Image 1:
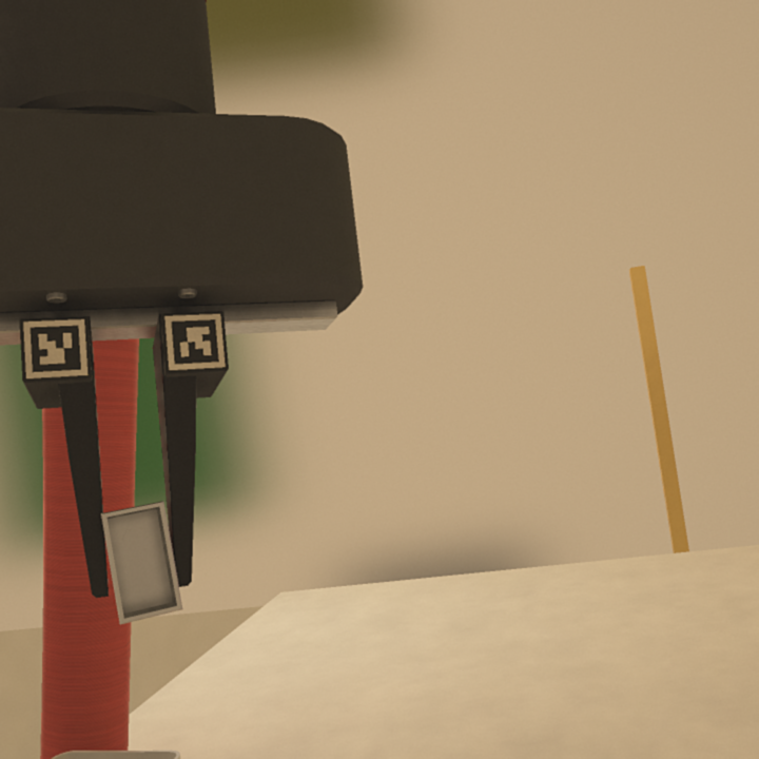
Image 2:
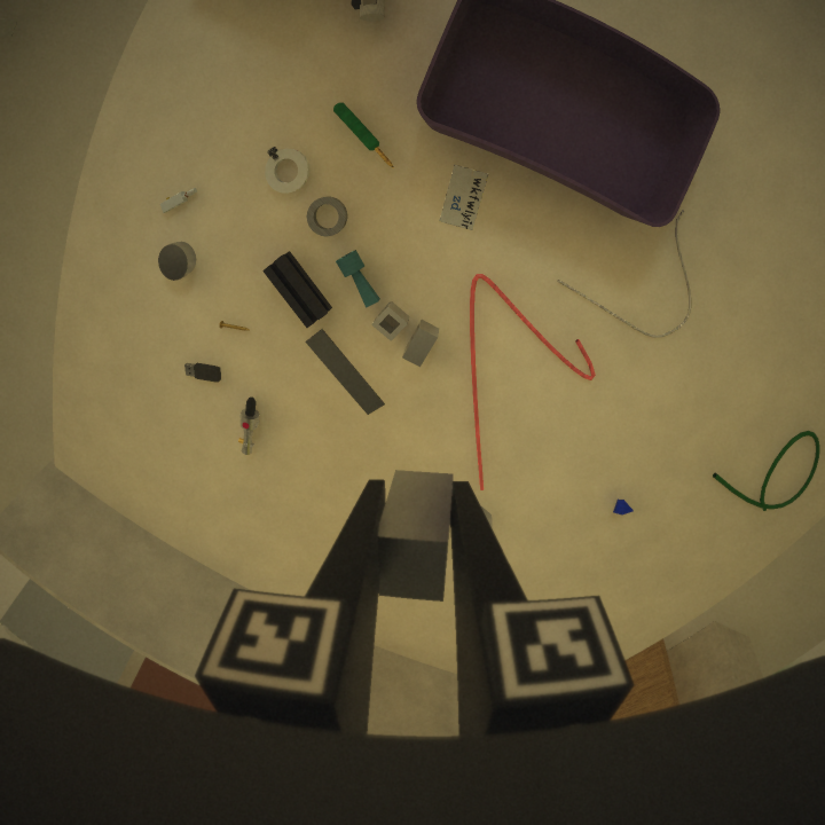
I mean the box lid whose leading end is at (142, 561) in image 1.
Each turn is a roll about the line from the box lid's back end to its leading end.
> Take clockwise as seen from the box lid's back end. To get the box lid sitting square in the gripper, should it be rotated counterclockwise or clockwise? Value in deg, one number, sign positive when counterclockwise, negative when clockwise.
6

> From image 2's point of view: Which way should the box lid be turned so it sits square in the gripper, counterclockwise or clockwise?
counterclockwise

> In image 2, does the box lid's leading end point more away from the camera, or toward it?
away

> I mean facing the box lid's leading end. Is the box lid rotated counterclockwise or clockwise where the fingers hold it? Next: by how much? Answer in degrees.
counterclockwise, 6 degrees
